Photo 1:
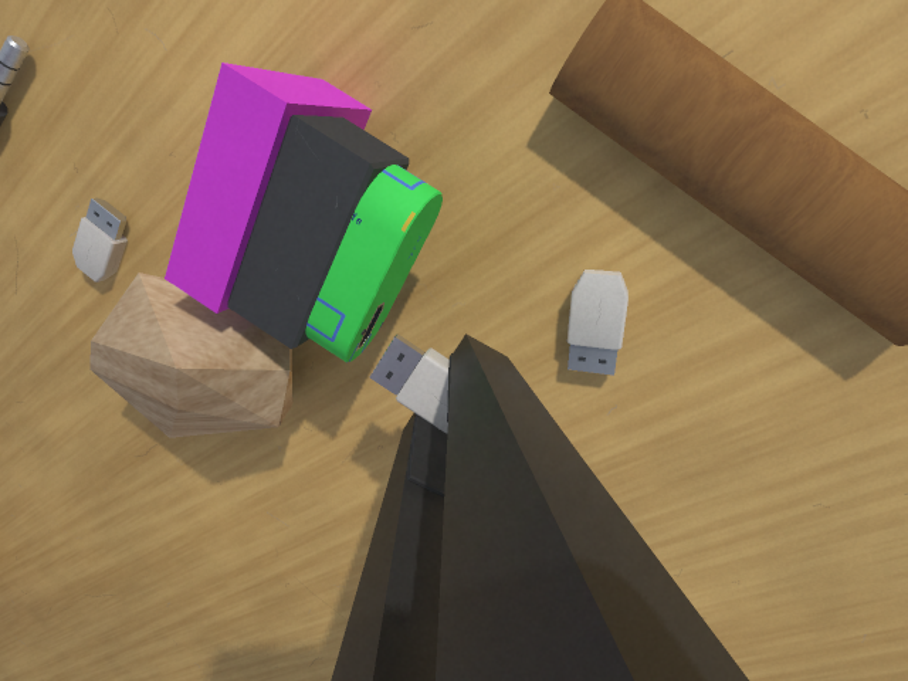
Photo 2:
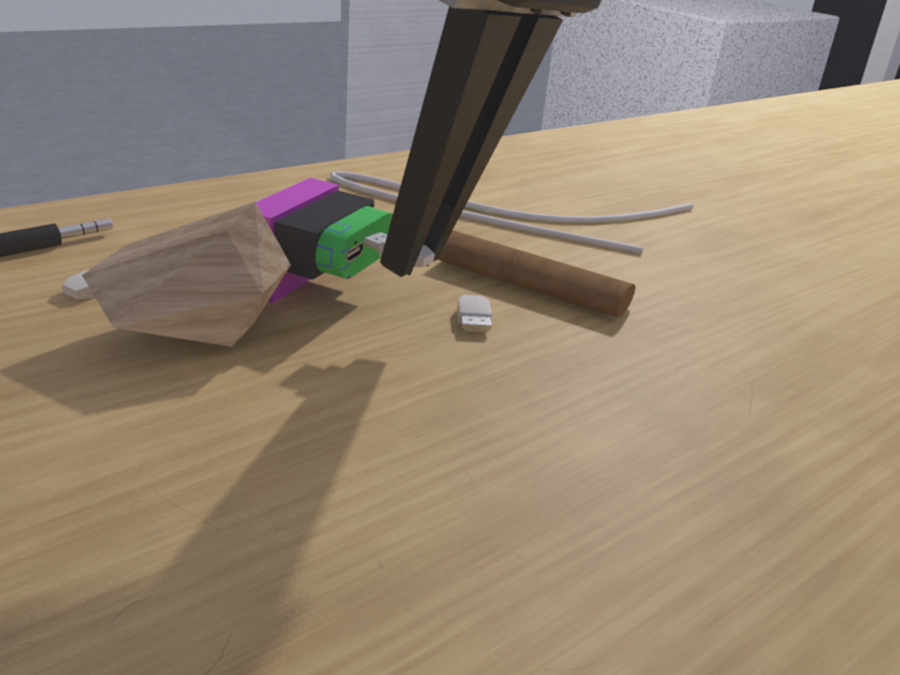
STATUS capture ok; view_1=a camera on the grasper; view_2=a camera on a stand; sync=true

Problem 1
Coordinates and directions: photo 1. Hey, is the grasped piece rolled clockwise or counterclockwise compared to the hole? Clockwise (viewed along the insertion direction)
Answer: clockwise
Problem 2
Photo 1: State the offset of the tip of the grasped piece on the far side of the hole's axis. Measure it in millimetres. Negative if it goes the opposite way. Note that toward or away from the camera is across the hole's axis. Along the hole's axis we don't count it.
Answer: -7.8
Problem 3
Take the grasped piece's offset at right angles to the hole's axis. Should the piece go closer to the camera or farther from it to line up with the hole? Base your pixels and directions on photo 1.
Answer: Farther
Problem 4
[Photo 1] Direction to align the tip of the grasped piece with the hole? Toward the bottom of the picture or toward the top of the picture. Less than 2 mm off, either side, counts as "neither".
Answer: up
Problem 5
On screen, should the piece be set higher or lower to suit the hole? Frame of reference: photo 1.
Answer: higher
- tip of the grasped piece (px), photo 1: (384, 354)
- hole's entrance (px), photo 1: (371, 325)
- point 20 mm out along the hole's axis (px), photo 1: (430, 364)
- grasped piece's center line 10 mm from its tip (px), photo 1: (415, 375)
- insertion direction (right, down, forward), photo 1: [-0.84, -0.54, 0.06]
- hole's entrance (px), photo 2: (354, 252)
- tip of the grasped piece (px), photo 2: (371, 239)
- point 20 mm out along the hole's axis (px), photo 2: (391, 262)
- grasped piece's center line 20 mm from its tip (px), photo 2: (407, 252)
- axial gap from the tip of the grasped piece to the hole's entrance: 8.8 mm
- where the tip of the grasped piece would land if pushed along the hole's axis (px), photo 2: (355, 235)
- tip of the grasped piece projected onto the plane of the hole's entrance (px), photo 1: (356, 336)
